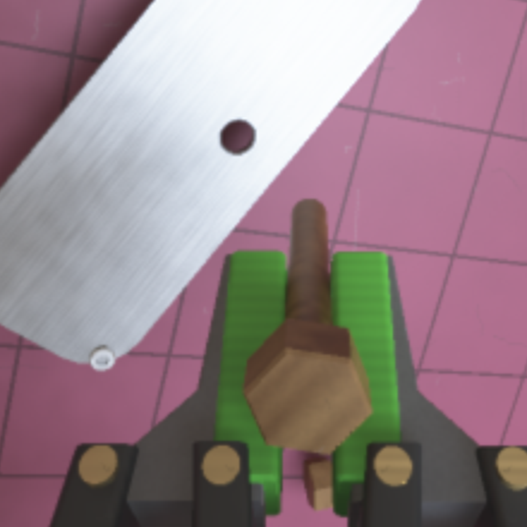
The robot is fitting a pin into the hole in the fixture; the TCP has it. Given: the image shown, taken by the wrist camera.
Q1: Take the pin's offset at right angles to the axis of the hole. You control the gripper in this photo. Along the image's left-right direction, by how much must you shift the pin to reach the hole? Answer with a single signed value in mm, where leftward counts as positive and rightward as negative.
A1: +4.4 mm
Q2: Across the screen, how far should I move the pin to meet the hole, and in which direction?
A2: 4.4 mm to the left
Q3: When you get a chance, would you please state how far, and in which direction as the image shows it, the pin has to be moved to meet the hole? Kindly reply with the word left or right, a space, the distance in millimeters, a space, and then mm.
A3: left 4.4 mm
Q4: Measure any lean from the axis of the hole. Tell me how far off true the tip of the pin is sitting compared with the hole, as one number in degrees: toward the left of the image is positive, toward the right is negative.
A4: -16°
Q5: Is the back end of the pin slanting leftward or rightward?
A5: It slants leftward.
